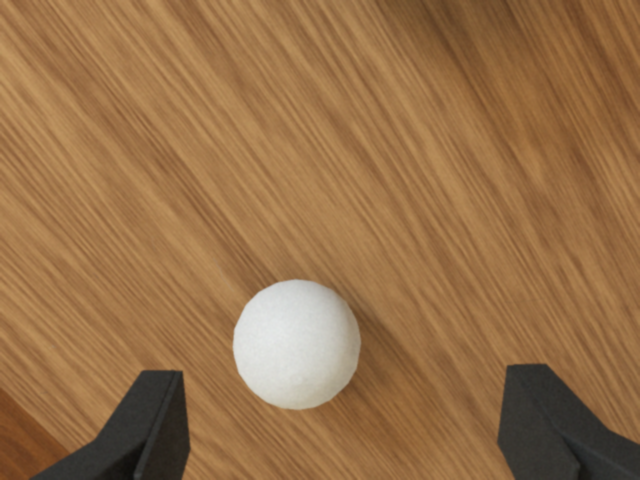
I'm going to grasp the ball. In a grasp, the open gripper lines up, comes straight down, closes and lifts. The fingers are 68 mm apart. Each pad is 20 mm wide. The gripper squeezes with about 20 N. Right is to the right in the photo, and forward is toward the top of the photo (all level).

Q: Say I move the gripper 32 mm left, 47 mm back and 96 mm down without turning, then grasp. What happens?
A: A finger hits the ball on the way in.

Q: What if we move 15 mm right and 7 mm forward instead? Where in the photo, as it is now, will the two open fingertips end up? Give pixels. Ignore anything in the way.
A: [253, 379] and [572, 374]

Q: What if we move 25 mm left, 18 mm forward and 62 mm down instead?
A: [143, 238] and [360, 236]

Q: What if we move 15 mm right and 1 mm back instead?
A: [258, 411] and [570, 406]

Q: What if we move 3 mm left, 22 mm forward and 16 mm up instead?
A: [140, 361] and [531, 355]
